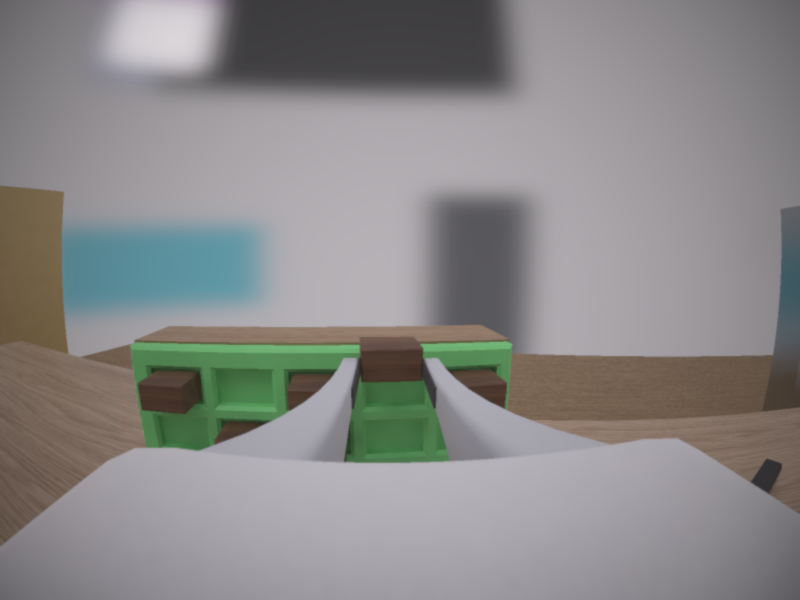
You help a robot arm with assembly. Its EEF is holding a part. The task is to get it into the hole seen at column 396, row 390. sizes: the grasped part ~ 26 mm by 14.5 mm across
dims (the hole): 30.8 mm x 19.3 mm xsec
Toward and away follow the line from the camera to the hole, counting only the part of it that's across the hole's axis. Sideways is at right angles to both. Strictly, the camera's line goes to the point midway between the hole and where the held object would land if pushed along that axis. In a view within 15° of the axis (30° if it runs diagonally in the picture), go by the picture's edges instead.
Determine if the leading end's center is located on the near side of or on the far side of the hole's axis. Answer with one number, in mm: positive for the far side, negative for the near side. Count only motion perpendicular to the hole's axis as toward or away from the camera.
-22.5
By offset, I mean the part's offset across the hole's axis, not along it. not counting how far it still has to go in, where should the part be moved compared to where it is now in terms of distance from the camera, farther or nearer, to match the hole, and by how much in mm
farther, 22.5 mm
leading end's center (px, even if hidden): (386, 351)
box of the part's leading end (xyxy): [360, 337, 412, 365]
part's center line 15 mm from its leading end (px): (389, 359)
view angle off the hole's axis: 20 degrees
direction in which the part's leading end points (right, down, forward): [-0.12, -0.11, 0.99]
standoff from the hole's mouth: 6.3 mm
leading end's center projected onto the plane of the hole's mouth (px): (385, 348)
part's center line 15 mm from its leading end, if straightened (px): (389, 359)
